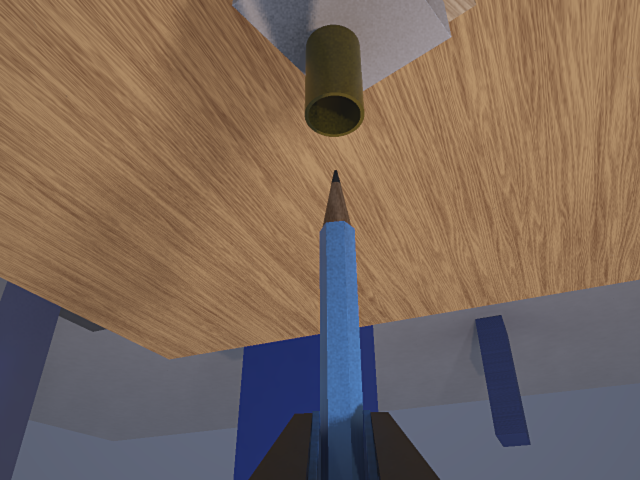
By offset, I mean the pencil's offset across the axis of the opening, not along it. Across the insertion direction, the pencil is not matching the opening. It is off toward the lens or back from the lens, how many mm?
Toward the lens, 0.8 mm.
